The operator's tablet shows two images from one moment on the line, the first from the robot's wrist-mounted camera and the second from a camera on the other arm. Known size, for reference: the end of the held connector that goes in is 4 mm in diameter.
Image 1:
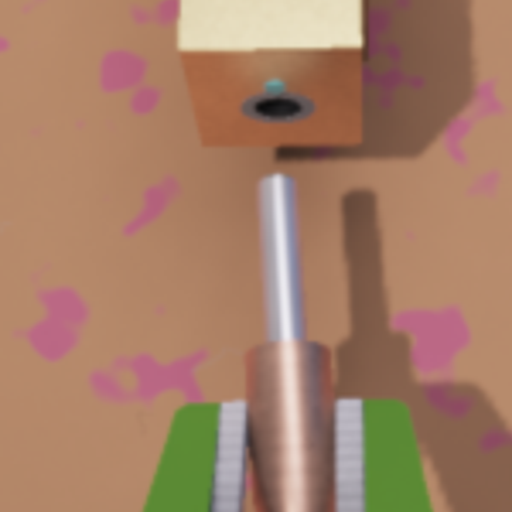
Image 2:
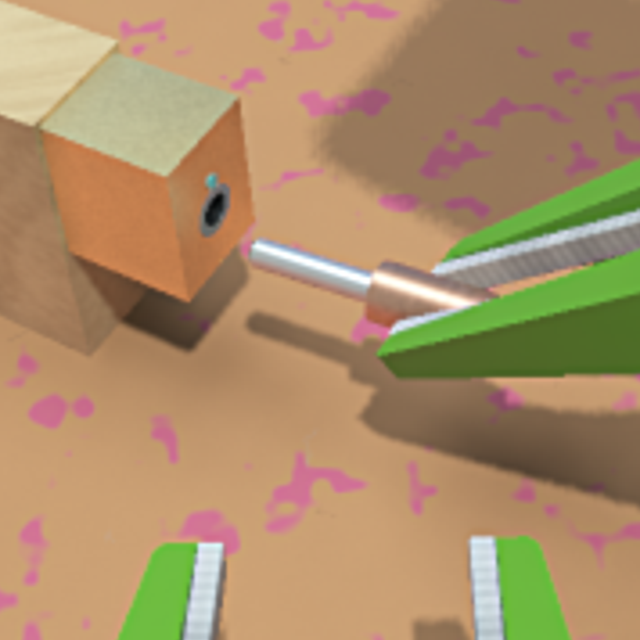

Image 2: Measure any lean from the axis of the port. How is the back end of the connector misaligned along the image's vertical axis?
Tilted up

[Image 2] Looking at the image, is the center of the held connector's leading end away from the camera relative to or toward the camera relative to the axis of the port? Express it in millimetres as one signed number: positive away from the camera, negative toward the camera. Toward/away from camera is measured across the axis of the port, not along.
+3.5

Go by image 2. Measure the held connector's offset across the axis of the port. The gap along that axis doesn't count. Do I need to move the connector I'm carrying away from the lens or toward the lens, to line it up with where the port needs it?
I need to move it toward the lens.
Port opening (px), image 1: (278, 107)
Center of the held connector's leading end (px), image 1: (276, 179)
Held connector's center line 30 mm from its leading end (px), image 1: (295, 476)
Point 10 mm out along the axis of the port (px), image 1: (278, 203)
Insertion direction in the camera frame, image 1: [-0.03, -0.88, 0.47]
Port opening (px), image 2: (215, 209)
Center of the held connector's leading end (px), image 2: (253, 251)
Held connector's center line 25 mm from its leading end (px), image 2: (429, 306)
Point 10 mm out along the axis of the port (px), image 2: (281, 235)
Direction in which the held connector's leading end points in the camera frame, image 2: [-0.91, -0.25, 0.33]
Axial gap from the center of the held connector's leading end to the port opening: 5.6 mm
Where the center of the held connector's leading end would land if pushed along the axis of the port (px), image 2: (217, 237)
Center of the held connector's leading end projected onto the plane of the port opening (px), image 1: (276, 127)

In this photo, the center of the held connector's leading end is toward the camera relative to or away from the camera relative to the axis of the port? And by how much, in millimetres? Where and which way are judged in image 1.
Away, 4.7 mm
